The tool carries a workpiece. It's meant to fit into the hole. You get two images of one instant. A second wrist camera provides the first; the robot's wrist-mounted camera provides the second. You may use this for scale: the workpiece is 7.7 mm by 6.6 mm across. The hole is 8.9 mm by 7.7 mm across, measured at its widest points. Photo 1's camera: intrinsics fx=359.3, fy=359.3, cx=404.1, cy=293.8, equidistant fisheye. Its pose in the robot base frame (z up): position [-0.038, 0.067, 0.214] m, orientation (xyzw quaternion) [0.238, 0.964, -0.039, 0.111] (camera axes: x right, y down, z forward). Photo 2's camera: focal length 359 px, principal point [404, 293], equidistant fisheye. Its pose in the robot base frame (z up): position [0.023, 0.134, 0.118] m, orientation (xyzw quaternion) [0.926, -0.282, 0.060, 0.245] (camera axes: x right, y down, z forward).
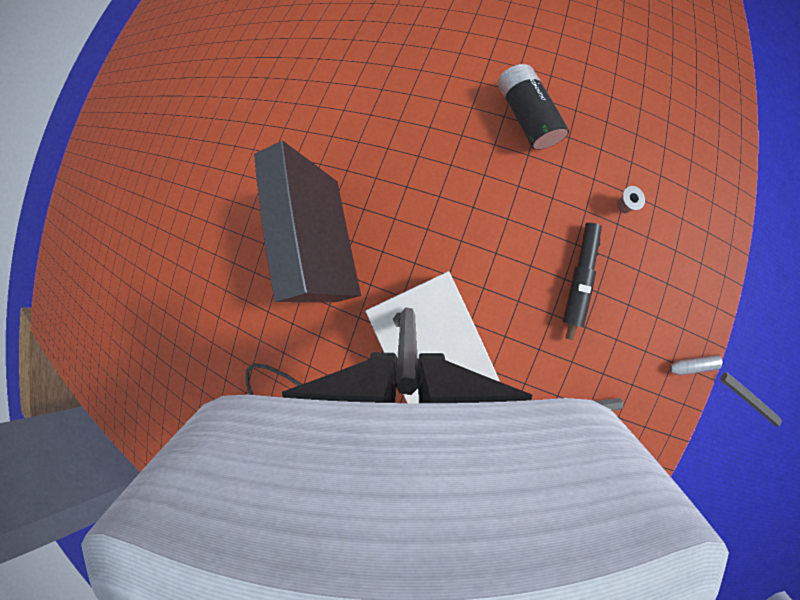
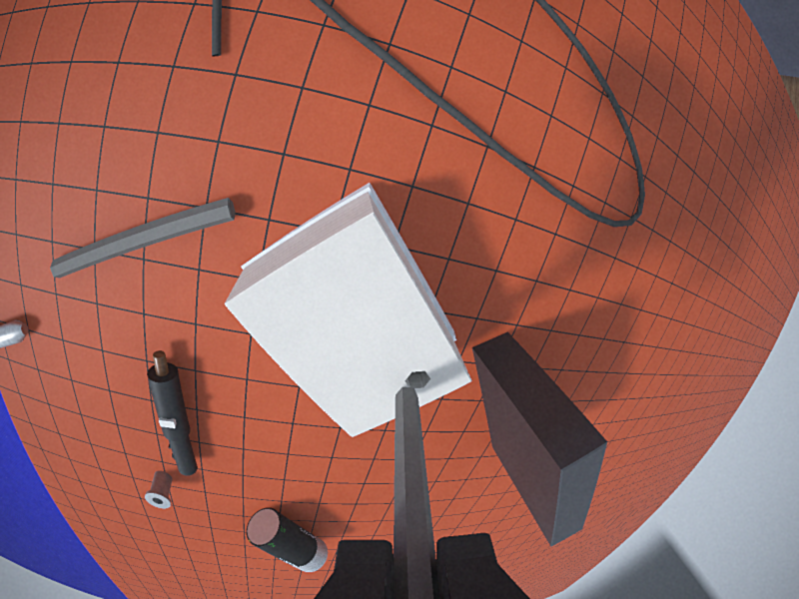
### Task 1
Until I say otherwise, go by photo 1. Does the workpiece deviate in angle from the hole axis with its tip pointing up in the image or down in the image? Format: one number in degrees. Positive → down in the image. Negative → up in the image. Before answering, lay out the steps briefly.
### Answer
Tip at [408, 313]
50 mm back along its center line: [407, 349]
If it were straight, that would be at [391, 311]
The difference has a component of 38.7 px down in the image
At about 2.59 px/mm, that's 38.7 / 2.59 = 14.9 mm
Its tail end leans asin(14.9 / 50) = 17° that way, so its tip points up in the image
Answer: -17

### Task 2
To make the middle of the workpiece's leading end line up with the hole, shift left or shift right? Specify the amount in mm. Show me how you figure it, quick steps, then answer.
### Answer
Tip at [408, 313], hole at [400, 319]
Gap along the axis ≈ 3.1 mm
Pushed straight in, it lands at [408, 313]
Its miss has a component of 8.2 px right
Scale that way ≈ 1.87 px/mm
Offset = 8.2 / 1.87 = 4.4 mm
Answer: 4.4 mm left

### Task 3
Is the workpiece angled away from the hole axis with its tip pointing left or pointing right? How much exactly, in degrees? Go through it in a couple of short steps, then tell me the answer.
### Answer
Tip at [408, 313]
50 mm back along its center line: [407, 349]
If it were straight, that would be at [391, 311]
The difference has a component of 14.8 px right
At about 2.57 px/mm, that's 14.8 / 2.57 = 5.8 mm
Its tail end leans asin(5.8 / 50) = 7° that way, so its tip points left
Answer: 7° left

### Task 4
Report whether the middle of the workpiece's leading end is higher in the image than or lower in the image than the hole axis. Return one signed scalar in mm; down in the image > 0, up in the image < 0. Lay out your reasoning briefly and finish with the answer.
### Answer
Tip at [408, 313], hole at [400, 319]
Gap along the axis ≈ 3.1 mm
Pushed straight in, it lands at [408, 313]
Its miss has a component of 6.3 px up in the image
Scale that way ≈ 1.89 px/mm
Offset = 6.3 / 1.89 = 3.3 mm
Answer: -3.3
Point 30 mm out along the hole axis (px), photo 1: [390, 319]
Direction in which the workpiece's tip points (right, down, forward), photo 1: [0.01, -0.23, 0.97]
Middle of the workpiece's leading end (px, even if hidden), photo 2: [406, 395]
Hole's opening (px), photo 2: [417, 380]
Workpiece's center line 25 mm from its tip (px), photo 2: [408, 438]
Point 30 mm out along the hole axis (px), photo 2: [437, 451]
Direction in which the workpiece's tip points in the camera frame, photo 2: [-0.02, -0.20, 0.98]
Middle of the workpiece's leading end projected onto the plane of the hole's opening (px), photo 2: [405, 389]
